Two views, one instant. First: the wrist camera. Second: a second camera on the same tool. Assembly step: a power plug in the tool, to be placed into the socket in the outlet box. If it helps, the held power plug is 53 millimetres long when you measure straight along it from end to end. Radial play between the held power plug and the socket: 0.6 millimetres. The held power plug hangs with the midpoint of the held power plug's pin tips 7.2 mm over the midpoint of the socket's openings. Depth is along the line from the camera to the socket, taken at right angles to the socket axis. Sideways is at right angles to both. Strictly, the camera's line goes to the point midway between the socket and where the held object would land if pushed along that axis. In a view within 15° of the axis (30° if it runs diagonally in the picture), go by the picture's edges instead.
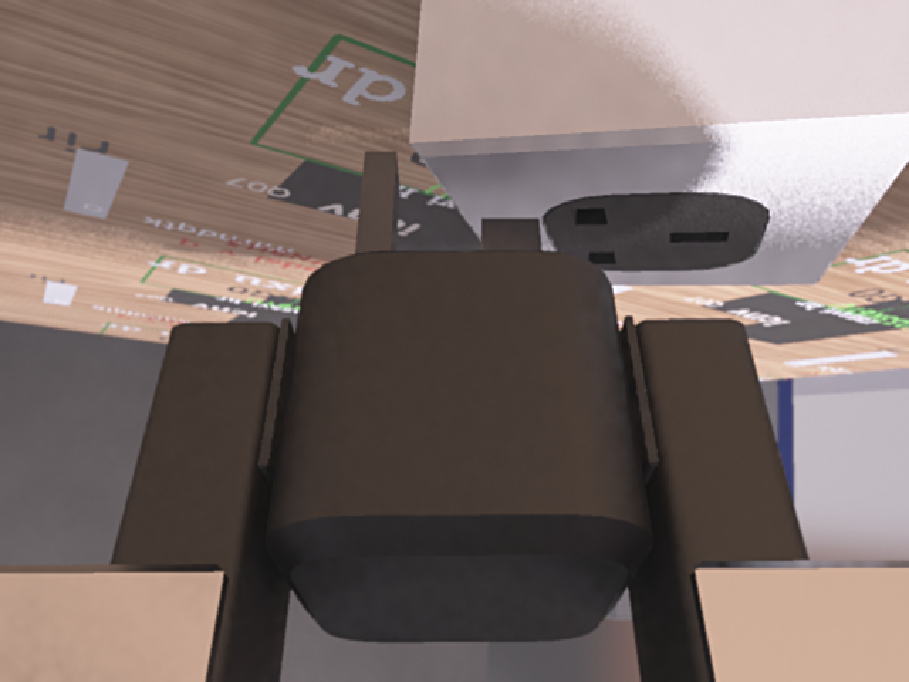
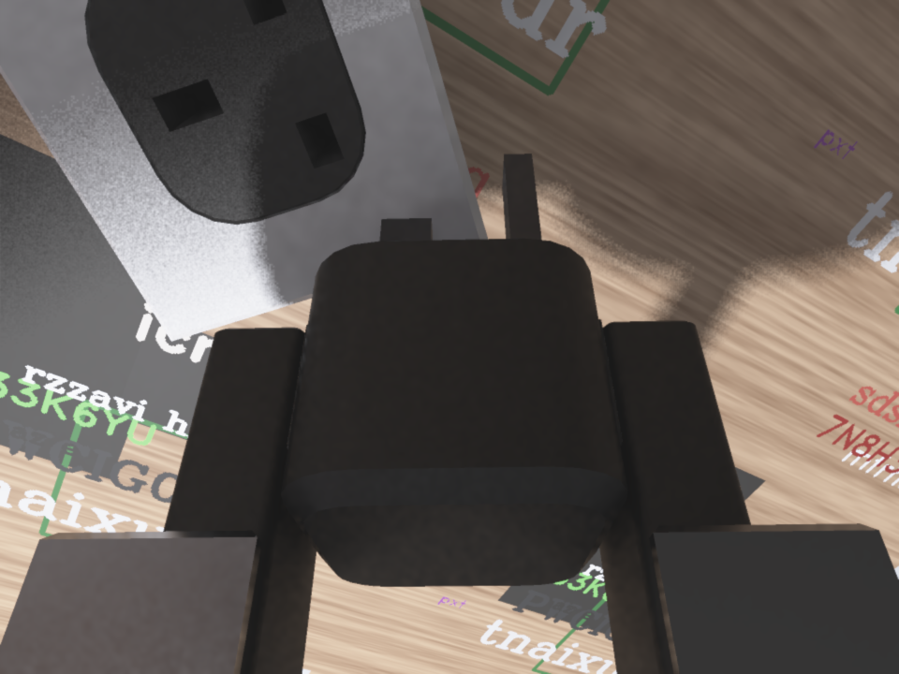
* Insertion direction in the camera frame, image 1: [0.07, -0.98, 0.18]
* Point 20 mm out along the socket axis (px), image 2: (196, 117)
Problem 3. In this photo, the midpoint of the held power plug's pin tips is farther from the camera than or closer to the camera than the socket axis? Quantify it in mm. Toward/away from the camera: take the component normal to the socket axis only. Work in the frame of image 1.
Closer, 24.3 mm
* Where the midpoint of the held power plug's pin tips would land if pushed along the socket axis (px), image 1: (460, 178)
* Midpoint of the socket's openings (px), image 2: (233, 90)
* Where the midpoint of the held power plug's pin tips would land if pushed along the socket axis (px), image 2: (450, 209)
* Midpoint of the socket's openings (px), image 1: (652, 238)
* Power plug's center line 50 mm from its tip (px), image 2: (455, 530)
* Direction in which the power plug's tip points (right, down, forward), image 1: [0.00, -0.82, 0.57]
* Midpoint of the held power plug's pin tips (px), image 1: (456, 225)
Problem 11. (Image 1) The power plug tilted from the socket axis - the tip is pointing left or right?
Left
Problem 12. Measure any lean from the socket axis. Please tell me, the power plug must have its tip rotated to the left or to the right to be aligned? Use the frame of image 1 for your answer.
To the right.
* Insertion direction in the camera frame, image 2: [-0.07, -0.52, 0.85]
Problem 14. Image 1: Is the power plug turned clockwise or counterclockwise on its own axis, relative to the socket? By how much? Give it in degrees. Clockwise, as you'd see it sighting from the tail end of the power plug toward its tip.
Clockwise, 14°
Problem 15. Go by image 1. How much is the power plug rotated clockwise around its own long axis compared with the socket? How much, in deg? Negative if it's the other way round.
14
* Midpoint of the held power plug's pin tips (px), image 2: (453, 224)
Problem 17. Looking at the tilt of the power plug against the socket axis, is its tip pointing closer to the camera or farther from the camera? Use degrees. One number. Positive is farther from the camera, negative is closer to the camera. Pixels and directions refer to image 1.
24
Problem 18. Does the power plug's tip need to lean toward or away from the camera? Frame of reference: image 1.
It needs to lean toward the camera.
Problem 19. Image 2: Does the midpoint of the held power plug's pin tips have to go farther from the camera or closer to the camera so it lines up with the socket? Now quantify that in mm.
Closer, 6.9 mm
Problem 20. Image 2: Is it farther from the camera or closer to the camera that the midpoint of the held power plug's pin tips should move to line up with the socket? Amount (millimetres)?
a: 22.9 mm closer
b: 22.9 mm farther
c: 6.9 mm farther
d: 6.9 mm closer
d
